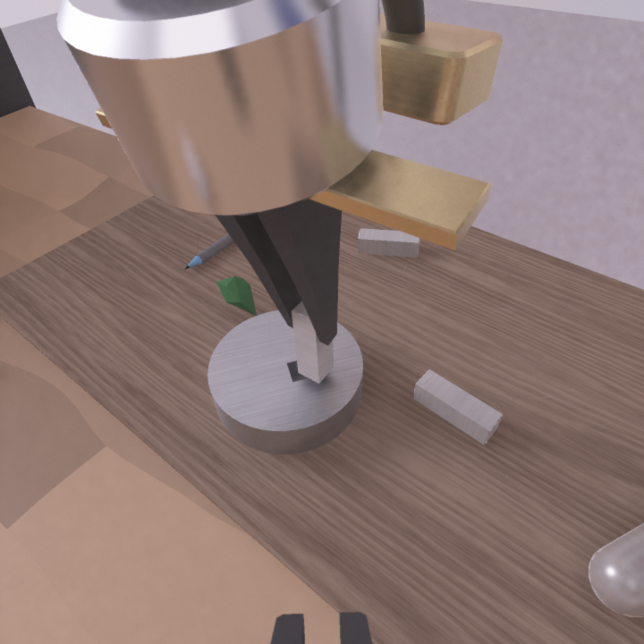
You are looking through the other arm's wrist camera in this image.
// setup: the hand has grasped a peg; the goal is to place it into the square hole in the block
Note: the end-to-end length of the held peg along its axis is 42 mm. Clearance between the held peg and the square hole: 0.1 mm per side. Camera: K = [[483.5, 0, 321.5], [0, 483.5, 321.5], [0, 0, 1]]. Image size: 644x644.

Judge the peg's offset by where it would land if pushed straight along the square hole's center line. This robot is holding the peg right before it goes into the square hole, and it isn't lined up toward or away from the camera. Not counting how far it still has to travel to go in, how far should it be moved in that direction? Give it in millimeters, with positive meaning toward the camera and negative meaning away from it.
-4.6 mm

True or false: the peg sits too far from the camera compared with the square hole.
False

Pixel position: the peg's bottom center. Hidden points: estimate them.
x=316, y=370

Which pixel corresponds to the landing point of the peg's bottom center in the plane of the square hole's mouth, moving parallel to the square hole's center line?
x=316, y=375

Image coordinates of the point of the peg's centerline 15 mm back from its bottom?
x=314, y=349

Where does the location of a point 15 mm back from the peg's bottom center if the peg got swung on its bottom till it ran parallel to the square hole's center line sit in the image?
x=314, y=350

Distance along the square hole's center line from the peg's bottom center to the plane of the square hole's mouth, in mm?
3.9 mm

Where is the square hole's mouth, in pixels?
x=301, y=369

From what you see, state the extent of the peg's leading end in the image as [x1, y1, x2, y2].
[299, 358, 332, 383]

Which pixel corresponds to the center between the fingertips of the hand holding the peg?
x=312, y=331

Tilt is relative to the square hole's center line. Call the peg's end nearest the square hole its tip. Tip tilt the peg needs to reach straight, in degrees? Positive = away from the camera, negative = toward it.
+1.9°

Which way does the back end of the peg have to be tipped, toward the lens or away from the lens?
Toward the lens
